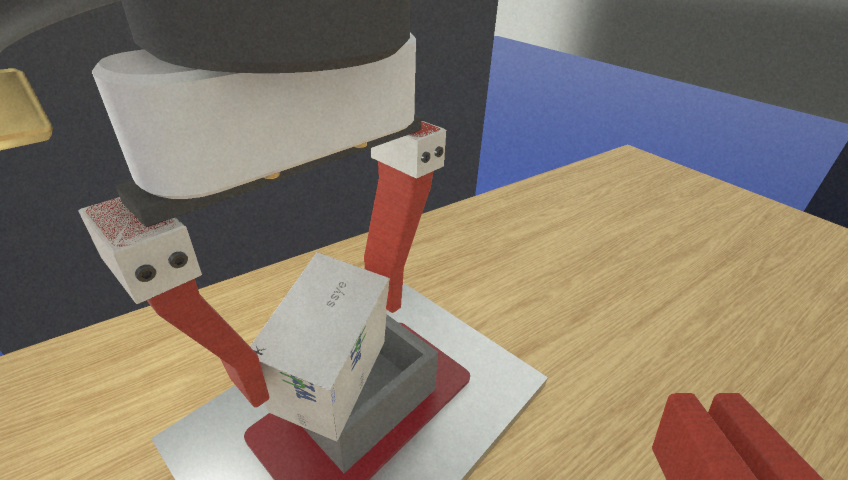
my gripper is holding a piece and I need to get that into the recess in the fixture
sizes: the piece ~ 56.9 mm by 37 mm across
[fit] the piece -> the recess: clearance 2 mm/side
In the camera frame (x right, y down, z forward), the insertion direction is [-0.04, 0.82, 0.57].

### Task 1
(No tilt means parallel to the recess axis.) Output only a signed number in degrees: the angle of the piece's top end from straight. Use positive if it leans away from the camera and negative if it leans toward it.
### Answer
-14.2
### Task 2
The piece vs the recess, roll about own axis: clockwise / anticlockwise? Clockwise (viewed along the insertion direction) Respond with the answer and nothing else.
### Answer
Anticlockwise
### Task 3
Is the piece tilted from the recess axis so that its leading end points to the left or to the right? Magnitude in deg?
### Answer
Left, 1.0°
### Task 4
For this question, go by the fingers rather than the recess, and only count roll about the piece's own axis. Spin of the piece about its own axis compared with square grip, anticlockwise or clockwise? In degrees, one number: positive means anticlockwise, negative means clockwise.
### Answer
24.9
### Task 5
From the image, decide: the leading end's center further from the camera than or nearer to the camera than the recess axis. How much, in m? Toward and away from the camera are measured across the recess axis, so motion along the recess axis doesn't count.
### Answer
Nearer, 0.0127 m
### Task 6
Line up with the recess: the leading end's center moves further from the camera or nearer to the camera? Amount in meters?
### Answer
Further, 0.0127 m
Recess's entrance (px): (361, 361)
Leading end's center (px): (330, 375)
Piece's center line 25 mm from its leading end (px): (327, 353)
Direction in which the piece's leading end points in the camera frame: [-0.11, 0.66, 0.75]
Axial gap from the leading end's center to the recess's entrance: 0.0086 m
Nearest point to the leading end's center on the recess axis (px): (360, 351)
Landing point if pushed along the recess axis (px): (331, 385)
